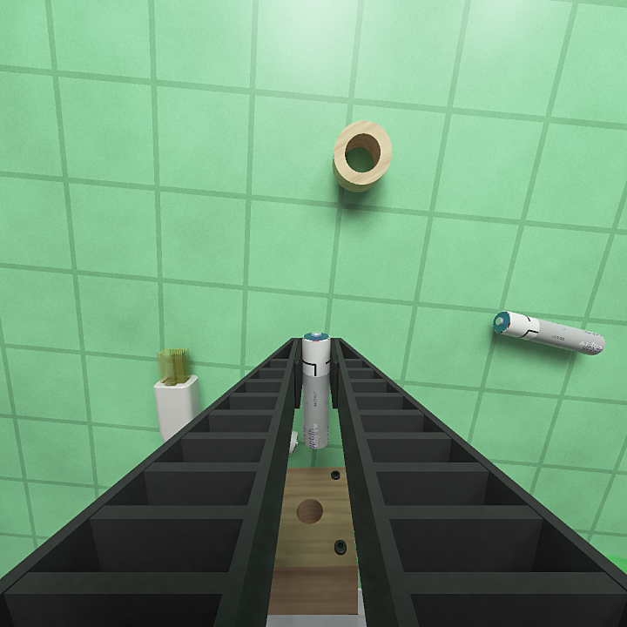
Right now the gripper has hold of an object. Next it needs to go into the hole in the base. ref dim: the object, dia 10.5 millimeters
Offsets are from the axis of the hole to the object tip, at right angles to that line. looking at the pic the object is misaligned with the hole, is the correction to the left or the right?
to the left
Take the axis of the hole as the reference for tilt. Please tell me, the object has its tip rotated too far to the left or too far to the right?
Too far to the left.
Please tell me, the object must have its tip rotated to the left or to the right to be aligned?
To the right.
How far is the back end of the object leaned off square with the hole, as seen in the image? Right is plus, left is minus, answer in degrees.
1.9°
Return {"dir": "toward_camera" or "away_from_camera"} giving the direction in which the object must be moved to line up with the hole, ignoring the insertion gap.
{"dir": "toward_camera"}
